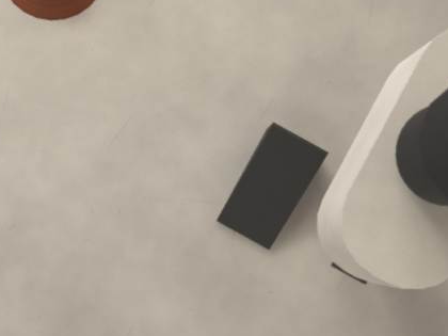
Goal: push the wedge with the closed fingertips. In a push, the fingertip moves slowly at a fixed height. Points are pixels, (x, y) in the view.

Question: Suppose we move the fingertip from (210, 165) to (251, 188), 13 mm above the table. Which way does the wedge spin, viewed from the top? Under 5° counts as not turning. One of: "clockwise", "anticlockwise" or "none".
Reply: anticlockwise
